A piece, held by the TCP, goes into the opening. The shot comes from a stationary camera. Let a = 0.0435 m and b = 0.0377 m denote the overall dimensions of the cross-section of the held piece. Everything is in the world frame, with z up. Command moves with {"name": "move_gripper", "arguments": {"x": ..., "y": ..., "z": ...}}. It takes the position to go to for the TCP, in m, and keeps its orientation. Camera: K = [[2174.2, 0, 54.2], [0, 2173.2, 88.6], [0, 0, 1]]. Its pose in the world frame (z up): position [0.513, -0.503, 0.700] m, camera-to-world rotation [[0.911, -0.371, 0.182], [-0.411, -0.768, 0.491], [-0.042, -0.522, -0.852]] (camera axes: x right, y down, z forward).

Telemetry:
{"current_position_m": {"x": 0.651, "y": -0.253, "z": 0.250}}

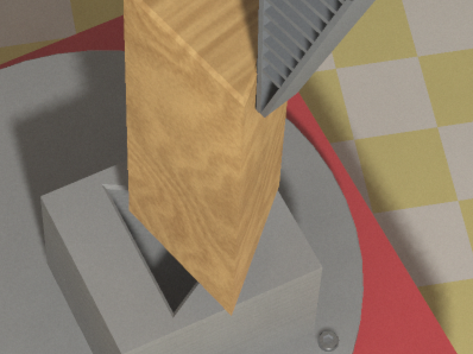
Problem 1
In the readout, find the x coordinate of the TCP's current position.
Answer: 0.651 m
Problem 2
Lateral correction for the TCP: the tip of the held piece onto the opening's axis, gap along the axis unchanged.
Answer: {"name": "move_gripper", "arguments": {"x": 0.646, "y": -0.241, "z": 0.250}}
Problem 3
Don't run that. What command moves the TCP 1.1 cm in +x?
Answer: {"name": "move_gripper", "arguments": {"x": 0.662, "y": -0.253, "z": 0.250}}
